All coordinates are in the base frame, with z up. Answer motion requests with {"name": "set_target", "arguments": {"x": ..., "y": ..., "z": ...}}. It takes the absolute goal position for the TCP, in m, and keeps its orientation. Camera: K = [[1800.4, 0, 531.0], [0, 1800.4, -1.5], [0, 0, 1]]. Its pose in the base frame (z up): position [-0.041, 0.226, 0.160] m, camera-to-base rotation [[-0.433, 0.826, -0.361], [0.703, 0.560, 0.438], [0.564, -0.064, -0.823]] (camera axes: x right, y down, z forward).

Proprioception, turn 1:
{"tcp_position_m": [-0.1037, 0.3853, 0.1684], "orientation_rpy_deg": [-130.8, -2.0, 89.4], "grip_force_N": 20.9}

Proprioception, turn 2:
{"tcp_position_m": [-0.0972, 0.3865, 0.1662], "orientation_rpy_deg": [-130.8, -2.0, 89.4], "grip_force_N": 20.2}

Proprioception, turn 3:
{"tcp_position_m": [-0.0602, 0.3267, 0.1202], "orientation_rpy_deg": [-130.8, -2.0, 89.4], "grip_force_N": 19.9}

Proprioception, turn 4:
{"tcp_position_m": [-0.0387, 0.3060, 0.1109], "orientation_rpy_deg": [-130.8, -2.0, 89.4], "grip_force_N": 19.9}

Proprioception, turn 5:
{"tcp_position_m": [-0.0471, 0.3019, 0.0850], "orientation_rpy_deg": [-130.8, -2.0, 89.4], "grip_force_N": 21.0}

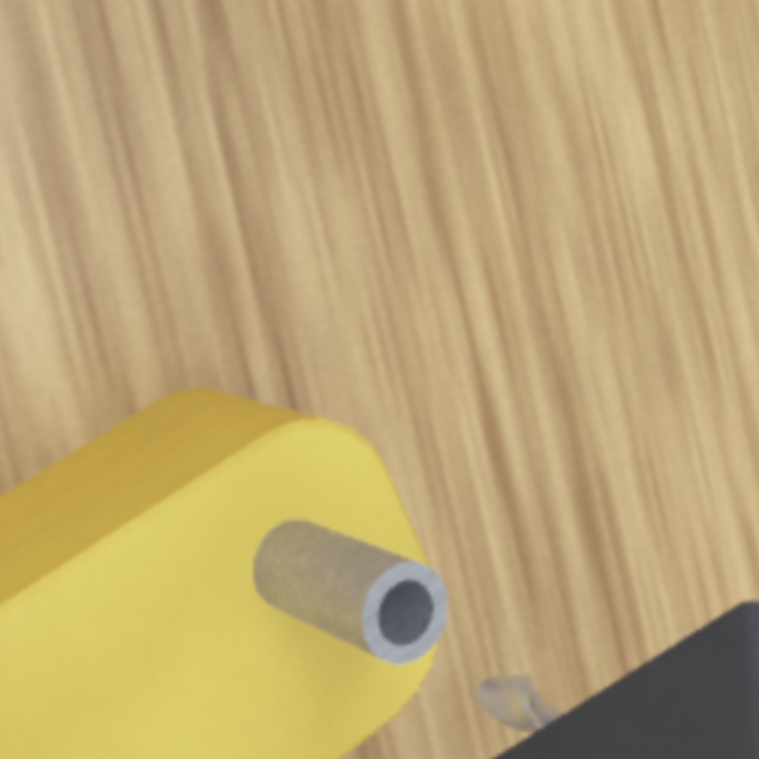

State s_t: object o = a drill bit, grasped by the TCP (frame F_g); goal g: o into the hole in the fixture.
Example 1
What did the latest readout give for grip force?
21.0 N
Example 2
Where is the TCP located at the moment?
[-0.0471, 0.3019, 0.0850]
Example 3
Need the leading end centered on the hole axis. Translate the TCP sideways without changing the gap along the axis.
{"name": "set_target", "arguments": {"x": -0.0492, "y": 0.3018, "z": 0.0850}}
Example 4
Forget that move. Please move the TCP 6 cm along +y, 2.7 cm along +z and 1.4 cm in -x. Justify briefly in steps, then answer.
Now at [-0.0471, 0.3019, 0.0850]
Move by [-0.0140, 0.0600, 0.0270]
x: -0.0471 - 0.0140 = -0.0611
y: 0.3019 + 0.0600 = 0.3619
z: 0.0850 + 0.0270 = 0.1120
Answer: {"name": "set_target", "arguments": {"x": -0.0611, "y": 0.3619, "z": 0.1120}}
